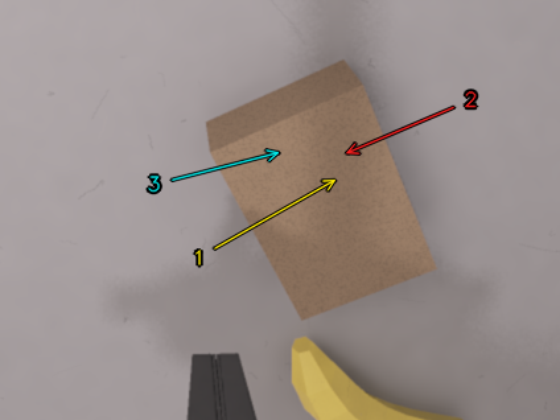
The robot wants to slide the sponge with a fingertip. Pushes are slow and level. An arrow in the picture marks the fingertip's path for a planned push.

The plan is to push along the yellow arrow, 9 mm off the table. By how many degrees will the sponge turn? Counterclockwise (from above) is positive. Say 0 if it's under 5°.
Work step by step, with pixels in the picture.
The push goes from (214, 248) to (334, 180).
In the picture, it goes mostly right.
The center of mass is at (321, 195). Projected to the push's height, it's at (319, 189).
The push's line passes through the center of mass.
Pushing right, through the center of mass, slides it with almost no turn.
Answer: 0
